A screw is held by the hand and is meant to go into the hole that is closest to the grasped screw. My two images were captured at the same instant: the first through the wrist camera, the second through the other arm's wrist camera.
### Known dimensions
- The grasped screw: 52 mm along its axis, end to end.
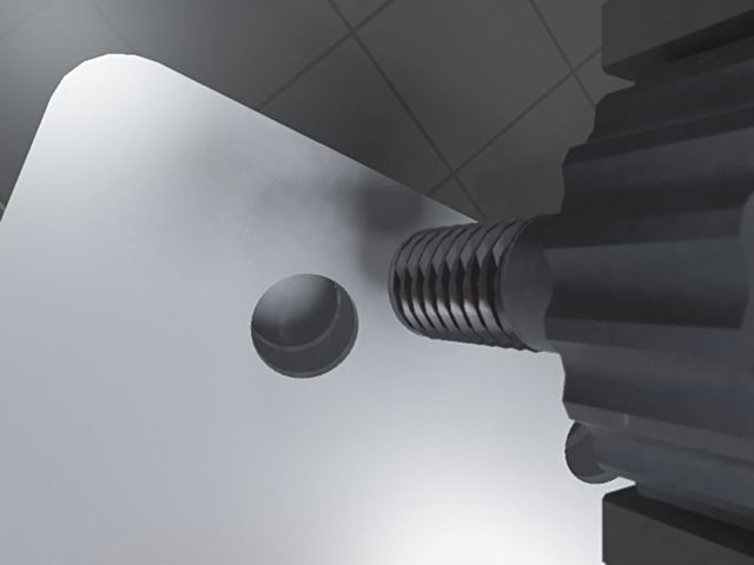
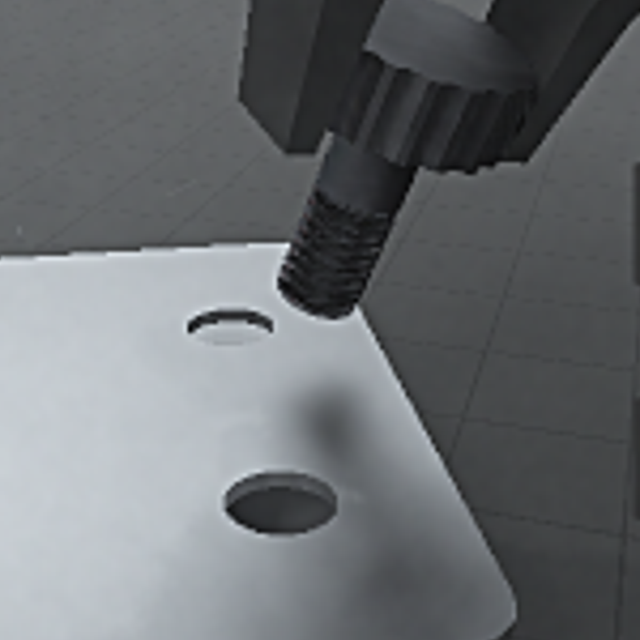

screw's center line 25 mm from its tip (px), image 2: (364, 178)
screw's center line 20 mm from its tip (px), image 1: (537, 283)
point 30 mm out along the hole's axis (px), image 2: (227, 178)
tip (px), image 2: (315, 294)
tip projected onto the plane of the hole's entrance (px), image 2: (314, 347)
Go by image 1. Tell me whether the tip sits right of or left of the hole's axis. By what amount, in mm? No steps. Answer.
16.5 mm right
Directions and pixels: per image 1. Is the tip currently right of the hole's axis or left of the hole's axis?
right
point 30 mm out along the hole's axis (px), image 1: (345, 398)
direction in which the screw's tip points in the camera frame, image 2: [-0.28, 0.77, 0.57]
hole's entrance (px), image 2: (230, 326)
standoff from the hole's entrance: 10.7 mm
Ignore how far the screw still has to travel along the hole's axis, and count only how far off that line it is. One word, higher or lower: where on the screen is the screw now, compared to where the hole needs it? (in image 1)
higher
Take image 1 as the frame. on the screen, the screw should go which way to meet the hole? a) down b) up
a
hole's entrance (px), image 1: (305, 326)
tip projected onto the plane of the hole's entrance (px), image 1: (407, 270)
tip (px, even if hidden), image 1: (430, 283)
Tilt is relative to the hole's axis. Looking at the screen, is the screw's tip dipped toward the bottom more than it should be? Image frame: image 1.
Yes
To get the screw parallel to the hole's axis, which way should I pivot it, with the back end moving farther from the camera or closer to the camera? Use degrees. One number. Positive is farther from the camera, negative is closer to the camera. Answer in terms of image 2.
10
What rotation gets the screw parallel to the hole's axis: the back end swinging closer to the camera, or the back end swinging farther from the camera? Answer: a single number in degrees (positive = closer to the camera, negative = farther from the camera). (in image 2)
-10
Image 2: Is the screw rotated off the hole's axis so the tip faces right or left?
left
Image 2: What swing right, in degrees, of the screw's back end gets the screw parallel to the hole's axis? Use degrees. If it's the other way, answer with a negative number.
-18
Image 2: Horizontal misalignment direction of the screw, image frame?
right
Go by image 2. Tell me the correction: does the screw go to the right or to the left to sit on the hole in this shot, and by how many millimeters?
To the left, 16.0 millimeters
